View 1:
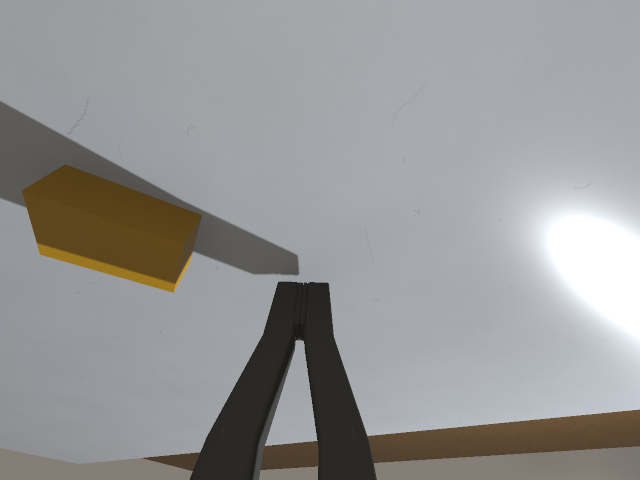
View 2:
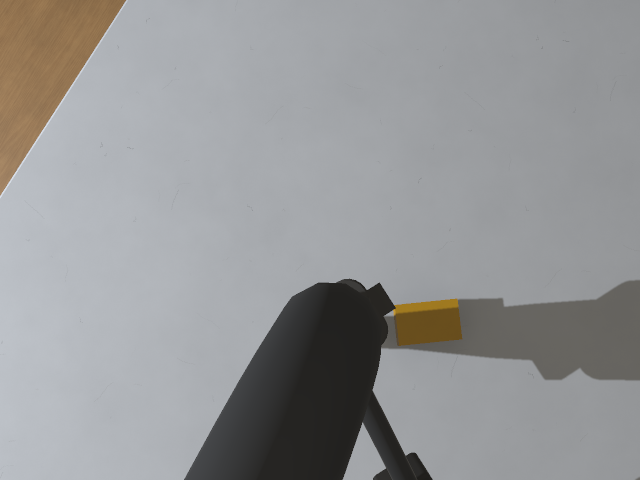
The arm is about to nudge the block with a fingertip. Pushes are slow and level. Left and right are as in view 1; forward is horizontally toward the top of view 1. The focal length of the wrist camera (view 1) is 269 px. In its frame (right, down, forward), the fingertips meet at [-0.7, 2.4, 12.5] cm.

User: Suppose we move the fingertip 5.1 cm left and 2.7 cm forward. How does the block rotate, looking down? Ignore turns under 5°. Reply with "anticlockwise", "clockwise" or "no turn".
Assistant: no turn
